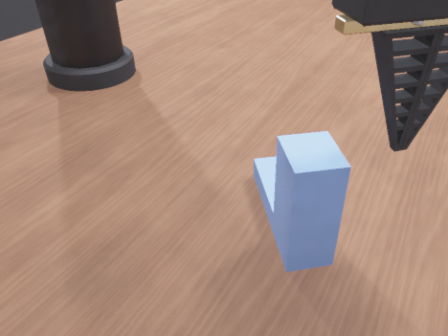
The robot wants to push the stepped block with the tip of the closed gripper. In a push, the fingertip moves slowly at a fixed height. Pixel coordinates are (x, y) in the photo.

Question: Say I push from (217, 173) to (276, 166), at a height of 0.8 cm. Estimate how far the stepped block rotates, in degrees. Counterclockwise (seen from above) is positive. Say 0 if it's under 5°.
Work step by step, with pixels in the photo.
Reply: In the photo, it goes mostly right.
The center of mass is at (298, 199). Projected to the push's height, it's at (296, 222).
The push's line passes above the center of mass.
Pushing right, above the center of mass, turns it clockwise.
Answer: -18
